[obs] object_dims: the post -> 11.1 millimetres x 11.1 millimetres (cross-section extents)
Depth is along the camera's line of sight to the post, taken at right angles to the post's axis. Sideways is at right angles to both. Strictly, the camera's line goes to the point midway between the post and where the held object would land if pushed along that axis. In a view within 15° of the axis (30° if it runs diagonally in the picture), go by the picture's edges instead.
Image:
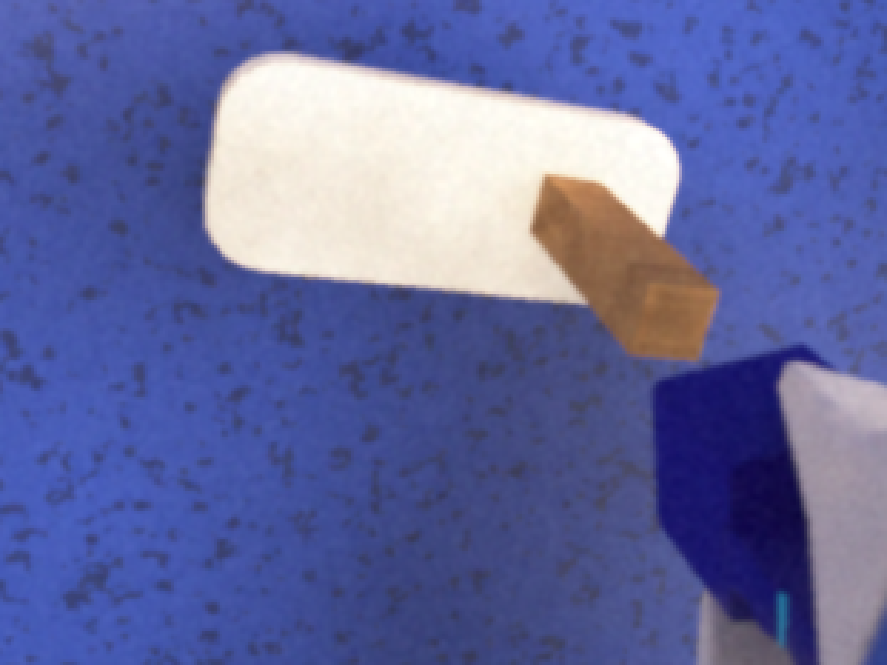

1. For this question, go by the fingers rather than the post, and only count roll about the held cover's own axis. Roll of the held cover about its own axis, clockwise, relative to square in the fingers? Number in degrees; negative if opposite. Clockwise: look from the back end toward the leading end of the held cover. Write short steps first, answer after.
Across its leading end, its midline runs from (653, 457) to (807, 415)
Square in the fingers, that would run from (657, 429) to (802, 441)
So it's rolled about 20° counterclockwise
Answer: -20

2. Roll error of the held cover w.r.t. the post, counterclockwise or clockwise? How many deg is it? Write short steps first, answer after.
Across its leading end, its midline runs from (653, 457) to (807, 415)
Matched to the post, that would run from (656, 432) to (803, 439)
So it's rolled about 18° counterclockwise
Answer: 18° counterclockwise

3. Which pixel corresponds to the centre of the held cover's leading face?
(732, 435)

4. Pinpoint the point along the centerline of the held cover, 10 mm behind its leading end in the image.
(773, 478)

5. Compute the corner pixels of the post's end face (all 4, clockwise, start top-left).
(658, 295), (714, 301), (696, 356), (642, 352)

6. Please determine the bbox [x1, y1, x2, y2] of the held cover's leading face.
[650, 340, 809, 529]

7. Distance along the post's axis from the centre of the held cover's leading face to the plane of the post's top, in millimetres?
24.3 mm

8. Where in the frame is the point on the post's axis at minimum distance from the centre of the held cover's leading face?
(758, 412)

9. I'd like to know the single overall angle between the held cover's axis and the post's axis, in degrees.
2
